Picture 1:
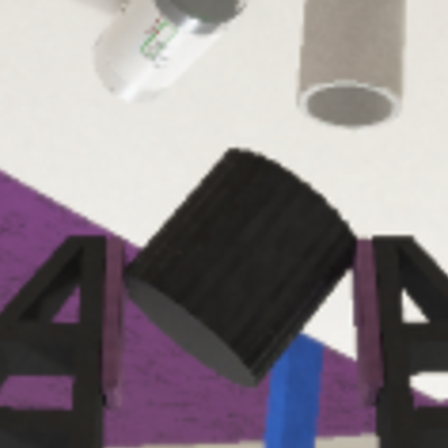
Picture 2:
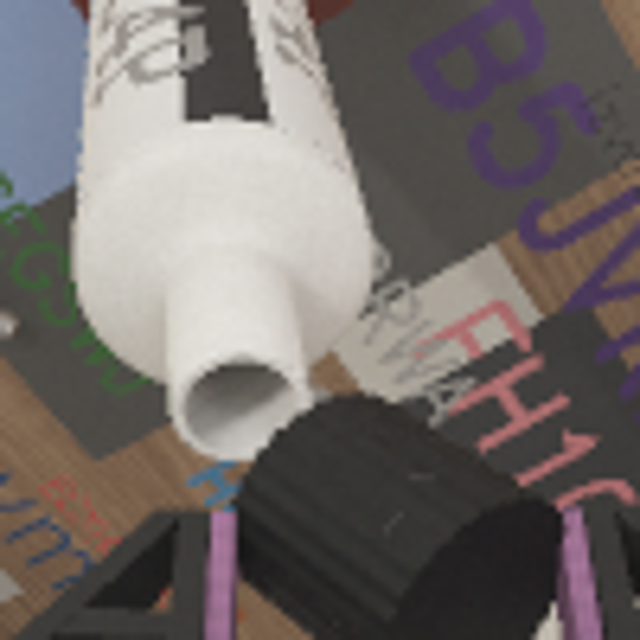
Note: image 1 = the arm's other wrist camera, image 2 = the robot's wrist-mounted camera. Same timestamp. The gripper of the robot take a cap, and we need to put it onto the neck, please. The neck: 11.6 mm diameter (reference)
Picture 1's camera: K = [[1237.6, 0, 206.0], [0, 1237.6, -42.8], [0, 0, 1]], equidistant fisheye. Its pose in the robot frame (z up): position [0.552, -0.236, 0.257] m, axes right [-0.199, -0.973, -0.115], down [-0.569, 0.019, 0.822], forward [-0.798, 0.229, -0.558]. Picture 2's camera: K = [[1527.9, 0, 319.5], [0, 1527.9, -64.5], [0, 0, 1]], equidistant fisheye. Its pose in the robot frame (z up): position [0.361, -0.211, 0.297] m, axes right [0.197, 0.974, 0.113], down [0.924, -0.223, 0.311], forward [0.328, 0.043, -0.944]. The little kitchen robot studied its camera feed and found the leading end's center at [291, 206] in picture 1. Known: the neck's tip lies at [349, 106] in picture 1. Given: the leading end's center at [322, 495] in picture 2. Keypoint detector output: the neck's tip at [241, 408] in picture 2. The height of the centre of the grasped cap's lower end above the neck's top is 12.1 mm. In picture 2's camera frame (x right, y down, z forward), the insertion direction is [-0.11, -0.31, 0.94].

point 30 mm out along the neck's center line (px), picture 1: [329, 376]
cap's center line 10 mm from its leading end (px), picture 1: [231, 278]
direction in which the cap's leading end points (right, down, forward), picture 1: [0.62, -0.67, 0.41]
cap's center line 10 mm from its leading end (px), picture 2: [409, 559]
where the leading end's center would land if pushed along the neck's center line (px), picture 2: [305, 403]
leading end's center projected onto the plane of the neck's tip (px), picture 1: [300, 102]
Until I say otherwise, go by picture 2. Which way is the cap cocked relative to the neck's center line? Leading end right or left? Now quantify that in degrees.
32 degrees left
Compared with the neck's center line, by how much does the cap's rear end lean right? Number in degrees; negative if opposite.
32
